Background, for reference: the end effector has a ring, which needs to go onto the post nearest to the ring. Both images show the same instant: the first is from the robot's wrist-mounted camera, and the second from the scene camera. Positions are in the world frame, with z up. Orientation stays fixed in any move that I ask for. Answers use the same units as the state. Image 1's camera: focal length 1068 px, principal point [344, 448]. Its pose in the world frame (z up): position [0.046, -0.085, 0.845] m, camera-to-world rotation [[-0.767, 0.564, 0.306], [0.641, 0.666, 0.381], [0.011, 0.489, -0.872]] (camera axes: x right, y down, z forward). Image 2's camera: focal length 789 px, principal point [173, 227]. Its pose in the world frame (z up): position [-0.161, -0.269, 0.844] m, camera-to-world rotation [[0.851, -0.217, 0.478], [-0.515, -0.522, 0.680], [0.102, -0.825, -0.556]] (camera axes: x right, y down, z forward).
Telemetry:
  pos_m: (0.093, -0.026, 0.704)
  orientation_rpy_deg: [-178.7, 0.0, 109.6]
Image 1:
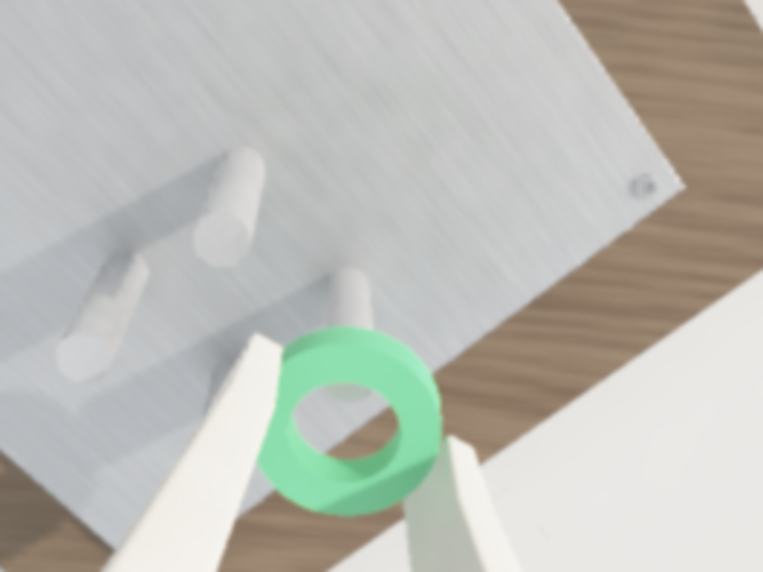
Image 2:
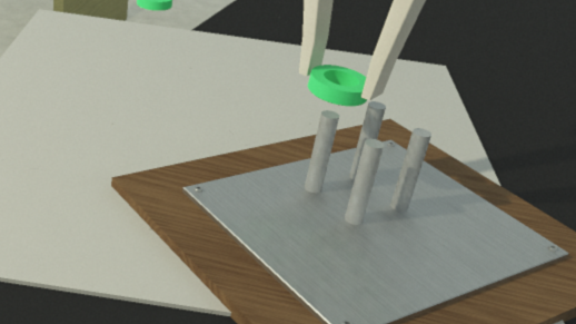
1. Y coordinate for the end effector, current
-0.026
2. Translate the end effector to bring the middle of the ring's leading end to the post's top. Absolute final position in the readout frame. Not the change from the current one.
(0.092, -0.026, 0.692)
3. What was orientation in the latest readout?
[-178.7, 0.0, 109.6]
